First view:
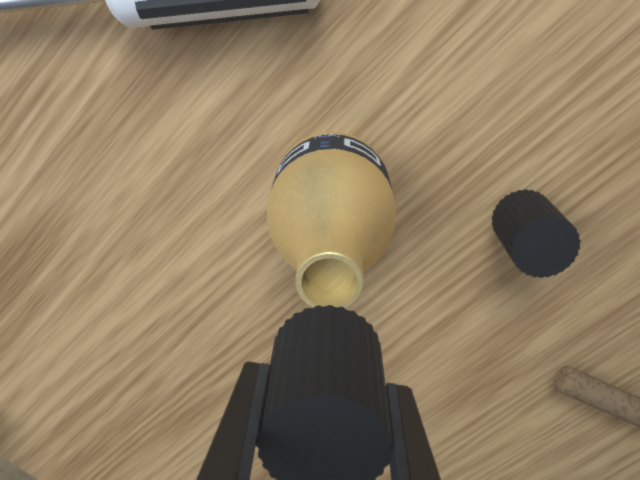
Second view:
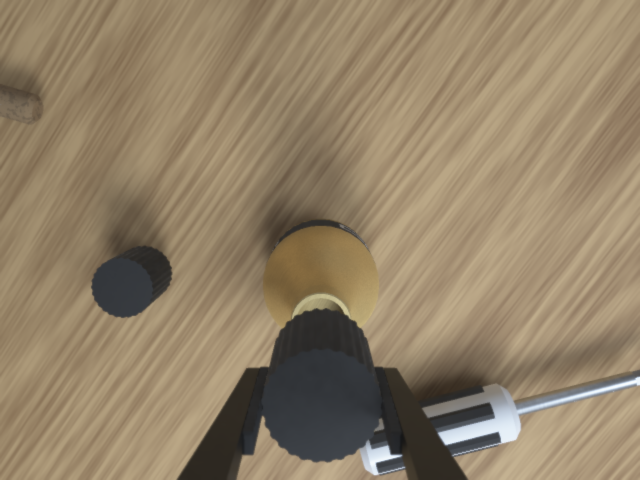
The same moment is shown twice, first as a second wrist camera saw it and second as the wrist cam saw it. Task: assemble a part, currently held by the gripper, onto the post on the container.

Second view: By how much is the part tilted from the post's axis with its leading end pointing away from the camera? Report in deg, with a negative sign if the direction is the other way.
0
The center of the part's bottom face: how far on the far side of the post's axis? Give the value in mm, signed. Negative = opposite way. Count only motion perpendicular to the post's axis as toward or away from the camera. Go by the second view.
-0.8
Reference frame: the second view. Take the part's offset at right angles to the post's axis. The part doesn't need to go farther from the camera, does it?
Yes, it does.
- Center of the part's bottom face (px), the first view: (327,351)
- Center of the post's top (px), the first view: (329,283)
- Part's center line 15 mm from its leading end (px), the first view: (325,396)
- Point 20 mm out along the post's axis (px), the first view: (328,324)
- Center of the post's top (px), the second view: (321,322)
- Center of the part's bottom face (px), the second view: (321,354)
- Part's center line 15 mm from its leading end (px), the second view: (321,379)
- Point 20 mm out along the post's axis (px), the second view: (321,345)
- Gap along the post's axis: 29.2 mm
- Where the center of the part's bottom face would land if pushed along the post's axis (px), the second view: (321,319)
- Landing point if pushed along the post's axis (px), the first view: (328,286)
